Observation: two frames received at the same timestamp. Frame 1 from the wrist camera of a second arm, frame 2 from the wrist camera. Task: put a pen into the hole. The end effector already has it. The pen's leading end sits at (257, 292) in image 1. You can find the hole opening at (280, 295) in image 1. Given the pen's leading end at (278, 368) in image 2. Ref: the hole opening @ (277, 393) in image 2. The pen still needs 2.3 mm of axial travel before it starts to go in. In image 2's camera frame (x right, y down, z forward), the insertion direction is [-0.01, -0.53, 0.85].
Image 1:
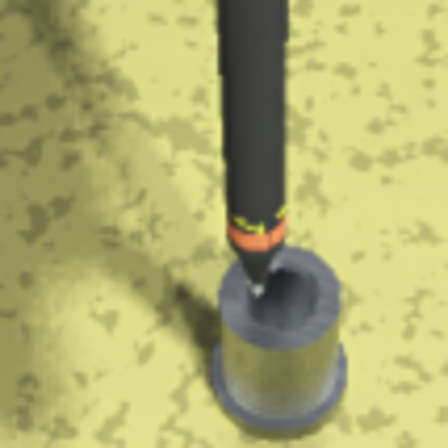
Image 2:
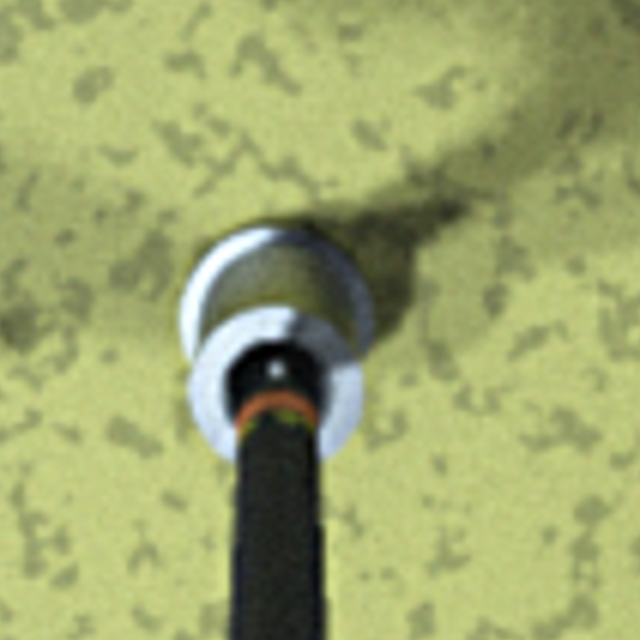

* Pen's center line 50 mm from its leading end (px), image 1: (253, 106)
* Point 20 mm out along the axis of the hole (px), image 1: (280, 230)
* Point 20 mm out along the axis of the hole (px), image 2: (277, 456)
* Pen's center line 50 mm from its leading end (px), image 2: (278, 544)
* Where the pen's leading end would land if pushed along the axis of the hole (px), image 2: (278, 361)
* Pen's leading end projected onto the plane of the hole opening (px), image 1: (257, 300)
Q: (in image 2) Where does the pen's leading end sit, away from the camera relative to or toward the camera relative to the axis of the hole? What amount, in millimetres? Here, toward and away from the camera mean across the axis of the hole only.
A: Toward, 3.8 mm
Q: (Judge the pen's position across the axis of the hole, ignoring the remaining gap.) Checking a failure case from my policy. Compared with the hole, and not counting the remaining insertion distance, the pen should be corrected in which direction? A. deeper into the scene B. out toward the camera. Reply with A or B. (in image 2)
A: A
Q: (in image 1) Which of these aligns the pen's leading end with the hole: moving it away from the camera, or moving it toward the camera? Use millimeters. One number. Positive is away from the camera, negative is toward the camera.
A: 0.8
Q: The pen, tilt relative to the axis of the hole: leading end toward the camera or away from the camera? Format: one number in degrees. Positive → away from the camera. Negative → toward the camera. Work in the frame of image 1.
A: 0
